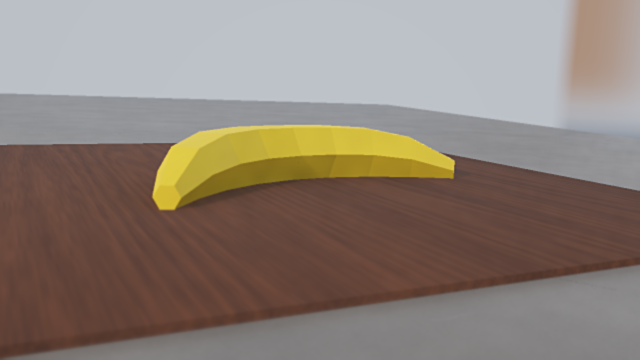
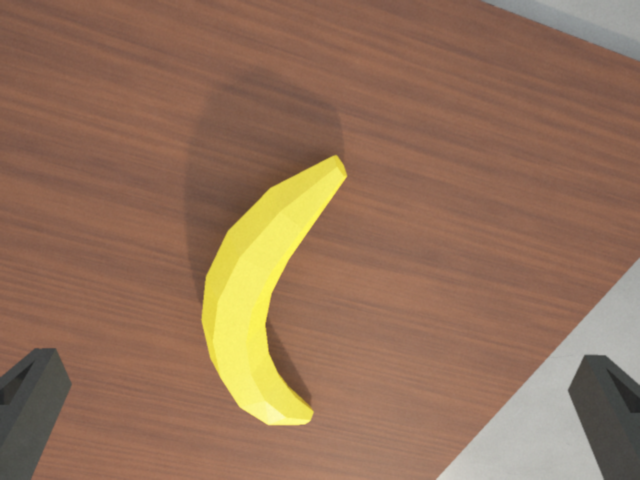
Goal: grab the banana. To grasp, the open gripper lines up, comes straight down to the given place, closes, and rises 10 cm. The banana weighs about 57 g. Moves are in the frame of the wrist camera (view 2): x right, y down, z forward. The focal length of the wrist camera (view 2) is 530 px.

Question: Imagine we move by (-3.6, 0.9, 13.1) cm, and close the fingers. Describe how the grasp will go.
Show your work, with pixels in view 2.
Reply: Open fingertips: (127, 314) and (347, 317)
Their height above the table: 0.8 cm
Way in: clear.
The fingers overlap it by 1.6 cm from their tips.
Width at the pads: 2.7 cm
Once gripped, the pads press on it about 5° from head-on.
Weight: about 57 g
Center of mass: (254, 321), 0.9 cm horizontally from the middle of where it's gripped
The pads can hold that.
Answer: It's held firmly, and lifts cleanly.

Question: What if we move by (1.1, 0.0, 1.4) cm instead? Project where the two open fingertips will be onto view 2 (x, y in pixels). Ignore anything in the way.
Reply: (146, 350) and (593, 356)
